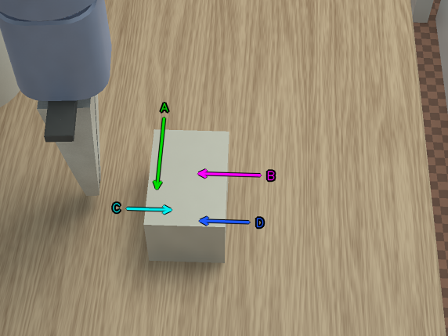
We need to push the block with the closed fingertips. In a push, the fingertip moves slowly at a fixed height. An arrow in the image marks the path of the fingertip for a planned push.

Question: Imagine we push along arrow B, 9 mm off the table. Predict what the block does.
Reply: It slides, and turns counterclockwise by about 25° (seen from above).
